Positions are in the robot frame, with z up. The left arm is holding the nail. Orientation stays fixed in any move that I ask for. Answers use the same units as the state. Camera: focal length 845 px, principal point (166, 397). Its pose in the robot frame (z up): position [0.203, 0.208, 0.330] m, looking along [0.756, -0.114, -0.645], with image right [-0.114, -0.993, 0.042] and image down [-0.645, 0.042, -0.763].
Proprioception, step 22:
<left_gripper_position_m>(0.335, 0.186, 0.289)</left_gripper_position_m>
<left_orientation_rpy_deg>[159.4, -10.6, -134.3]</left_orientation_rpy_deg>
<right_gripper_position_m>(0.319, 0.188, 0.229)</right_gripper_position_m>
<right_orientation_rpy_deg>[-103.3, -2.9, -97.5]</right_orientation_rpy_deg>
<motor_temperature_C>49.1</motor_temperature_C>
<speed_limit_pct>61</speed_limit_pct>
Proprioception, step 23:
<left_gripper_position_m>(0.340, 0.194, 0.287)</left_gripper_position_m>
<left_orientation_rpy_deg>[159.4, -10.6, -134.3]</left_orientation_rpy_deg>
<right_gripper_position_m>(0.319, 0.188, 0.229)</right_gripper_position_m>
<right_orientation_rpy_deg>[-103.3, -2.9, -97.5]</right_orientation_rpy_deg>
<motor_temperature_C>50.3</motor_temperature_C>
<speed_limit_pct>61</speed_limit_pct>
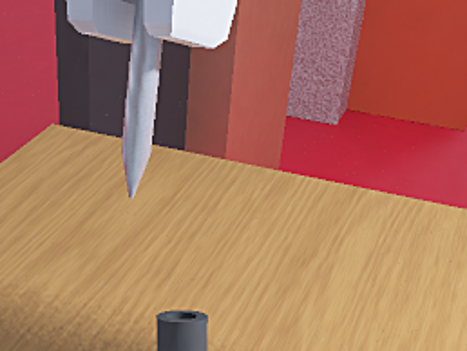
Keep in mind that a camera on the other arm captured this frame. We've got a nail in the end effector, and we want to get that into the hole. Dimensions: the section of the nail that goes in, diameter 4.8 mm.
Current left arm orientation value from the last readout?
[159.4, -10.6, -134.3]
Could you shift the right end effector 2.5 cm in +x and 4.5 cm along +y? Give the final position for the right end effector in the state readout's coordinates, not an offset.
(0.344, 0.233, 0.229)
